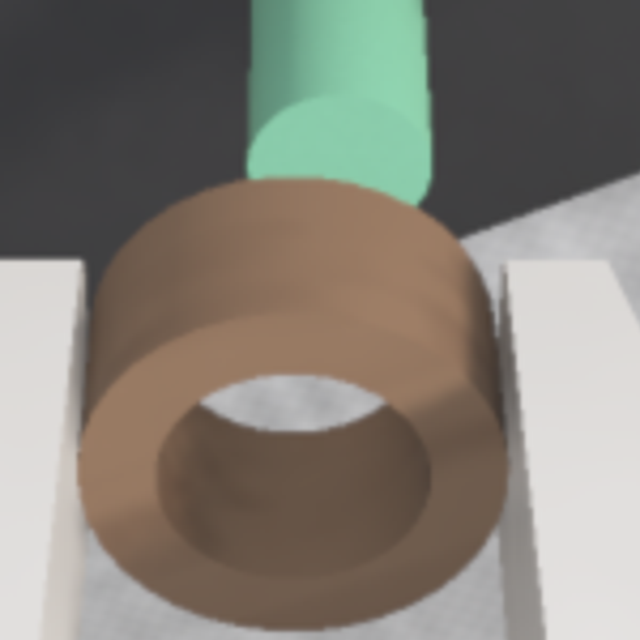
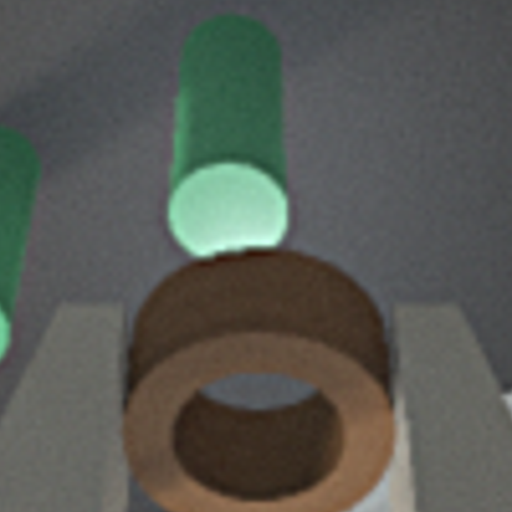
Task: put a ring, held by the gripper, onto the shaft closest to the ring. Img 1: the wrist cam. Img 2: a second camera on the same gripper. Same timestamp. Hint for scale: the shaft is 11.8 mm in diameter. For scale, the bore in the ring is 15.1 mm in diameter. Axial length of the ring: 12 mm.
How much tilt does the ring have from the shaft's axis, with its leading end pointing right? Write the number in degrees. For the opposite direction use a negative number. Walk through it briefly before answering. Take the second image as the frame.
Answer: Leading end at (258, 347)
10 mm back along its center line: (258, 421)
If it were straight, that would be at (259, 417)
The difference has a component of 0.4 px left
At about 11.53 px/mm, that's 0.4 / 11.53 = 0.0 mm
Its tail end leans asin(0.0 / 10) = 0° that way
=> 0
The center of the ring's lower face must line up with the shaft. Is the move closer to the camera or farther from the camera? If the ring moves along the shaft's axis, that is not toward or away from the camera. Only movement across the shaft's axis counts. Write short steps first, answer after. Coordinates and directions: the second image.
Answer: The second image: leading end at (258, 347), shaft at (228, 214)
The first image: leading end at (293, 334), shaft at (339, 167)
Let g be the gap along the axis, d the offset away from the second image's camera, and s the offset to the right in the second image
s ≈ 2.9 mm
In the second image it looks 12.1 mm out along the axis: 0.54 g + 0.84 d - 0.01 s = 12.1
In the first image it looks 9.7 mm out along the axis: 0.63 g - 0.77 d - 0.02 s = 9.7
Solving: g = 18.6 mm, d = 2.5 mm
=> Closer
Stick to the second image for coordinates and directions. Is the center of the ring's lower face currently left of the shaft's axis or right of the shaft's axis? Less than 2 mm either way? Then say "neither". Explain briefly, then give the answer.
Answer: Leading end at (258, 347), shaft at (228, 214)
Gap along the axis ≈ 18.4 mm
Pushed straight on, it lands at (257, 235)
Its miss has a component of 29.4 px right
Scale that way ≈ 9.99 px/mm
Offset = 29.4 / 9.99 = 2.9 mm
=> Right
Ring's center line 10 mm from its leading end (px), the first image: (293, 452)
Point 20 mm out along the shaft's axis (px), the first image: (343, 385)
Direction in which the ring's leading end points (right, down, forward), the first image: [0.00, -0.58, 0.82]
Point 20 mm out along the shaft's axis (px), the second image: (226, 335)
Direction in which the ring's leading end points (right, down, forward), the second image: [0.00, -0.58, 0.82]
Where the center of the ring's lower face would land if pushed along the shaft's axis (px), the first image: (294, 137)
